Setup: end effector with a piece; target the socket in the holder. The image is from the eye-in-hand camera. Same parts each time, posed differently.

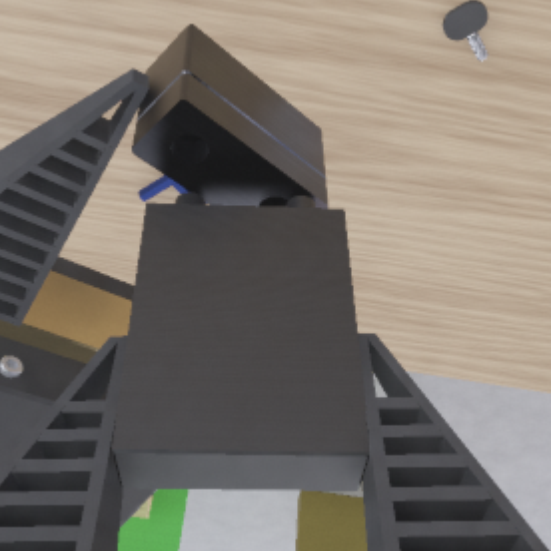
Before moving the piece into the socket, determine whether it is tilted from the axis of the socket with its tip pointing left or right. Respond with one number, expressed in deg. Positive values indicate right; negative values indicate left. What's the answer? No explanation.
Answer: 0.0
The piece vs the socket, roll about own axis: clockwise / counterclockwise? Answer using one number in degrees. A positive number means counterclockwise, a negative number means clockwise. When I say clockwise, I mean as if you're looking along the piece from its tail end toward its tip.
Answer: 40.6
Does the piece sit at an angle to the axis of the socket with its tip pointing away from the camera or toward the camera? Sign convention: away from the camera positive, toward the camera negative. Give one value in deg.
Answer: 0.0
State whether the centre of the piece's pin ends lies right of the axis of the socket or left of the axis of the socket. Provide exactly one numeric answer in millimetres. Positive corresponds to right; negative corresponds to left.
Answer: 2.2
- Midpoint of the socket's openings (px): (234, 180)
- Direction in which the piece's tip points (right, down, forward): [-0.01, -0.78, 0.63]

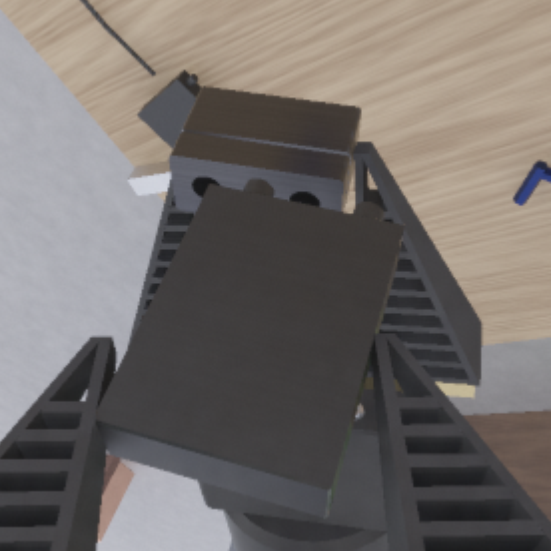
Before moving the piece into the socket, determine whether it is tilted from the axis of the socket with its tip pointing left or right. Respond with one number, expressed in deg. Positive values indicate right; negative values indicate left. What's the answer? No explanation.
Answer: 3.9
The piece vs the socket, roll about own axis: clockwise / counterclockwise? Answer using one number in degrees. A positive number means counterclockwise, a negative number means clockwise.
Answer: 0.0
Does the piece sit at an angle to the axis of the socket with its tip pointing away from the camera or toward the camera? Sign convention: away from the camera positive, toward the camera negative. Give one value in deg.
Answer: -3.5
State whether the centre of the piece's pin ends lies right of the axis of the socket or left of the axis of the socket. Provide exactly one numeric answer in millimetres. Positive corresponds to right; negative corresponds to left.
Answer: 10.9
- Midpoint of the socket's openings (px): (255, 195)
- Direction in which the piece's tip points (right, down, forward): [0.30, -0.79, 0.54]
